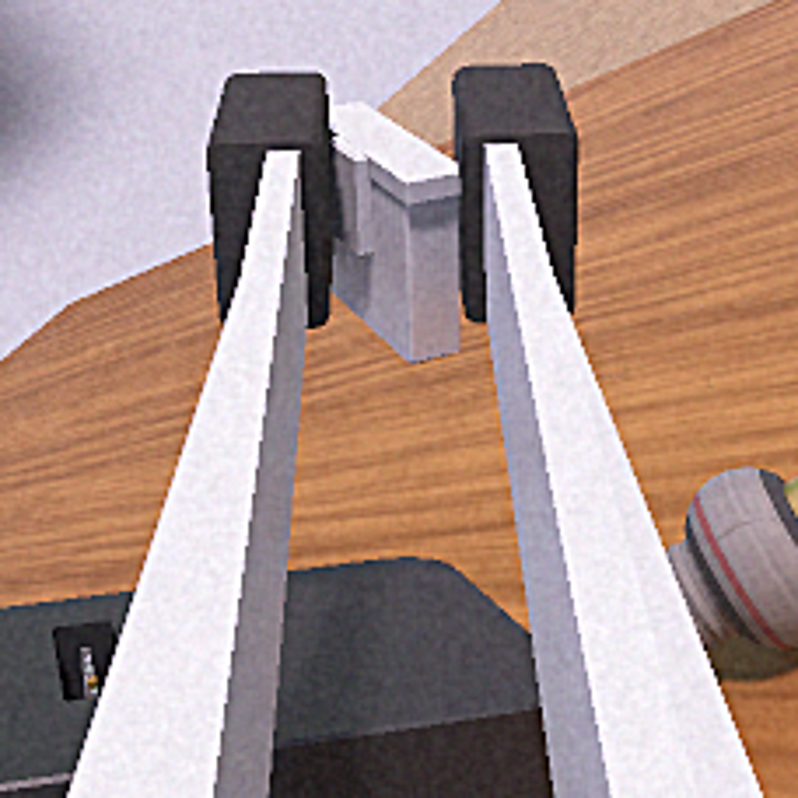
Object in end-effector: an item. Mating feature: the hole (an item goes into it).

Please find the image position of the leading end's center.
(387, 316)
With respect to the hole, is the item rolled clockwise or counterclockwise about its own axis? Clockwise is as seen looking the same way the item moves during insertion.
counterclockwise
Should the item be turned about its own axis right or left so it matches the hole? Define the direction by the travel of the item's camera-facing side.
left
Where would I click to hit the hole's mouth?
(89, 657)
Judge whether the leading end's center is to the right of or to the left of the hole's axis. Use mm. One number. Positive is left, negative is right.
-30.3
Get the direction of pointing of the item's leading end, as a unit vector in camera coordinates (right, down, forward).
[0.04, 0.91, 0.42]
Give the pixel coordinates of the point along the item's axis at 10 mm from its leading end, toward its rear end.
(384, 221)
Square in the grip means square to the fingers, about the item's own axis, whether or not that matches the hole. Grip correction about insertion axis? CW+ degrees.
+25°
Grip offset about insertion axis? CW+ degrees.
-25°
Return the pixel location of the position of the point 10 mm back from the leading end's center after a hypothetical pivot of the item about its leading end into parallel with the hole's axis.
(381, 214)
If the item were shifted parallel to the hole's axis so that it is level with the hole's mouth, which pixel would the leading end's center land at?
(405, 594)
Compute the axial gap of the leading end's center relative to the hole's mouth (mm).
27.8
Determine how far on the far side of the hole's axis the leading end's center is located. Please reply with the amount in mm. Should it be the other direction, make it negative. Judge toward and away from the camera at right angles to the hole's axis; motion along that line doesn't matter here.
+11.0
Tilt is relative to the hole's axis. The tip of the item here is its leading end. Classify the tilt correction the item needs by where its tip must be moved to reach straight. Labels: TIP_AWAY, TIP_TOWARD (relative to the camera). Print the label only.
TIP_TOWARD
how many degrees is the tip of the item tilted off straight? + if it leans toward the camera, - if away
-19°
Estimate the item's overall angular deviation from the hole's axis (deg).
19
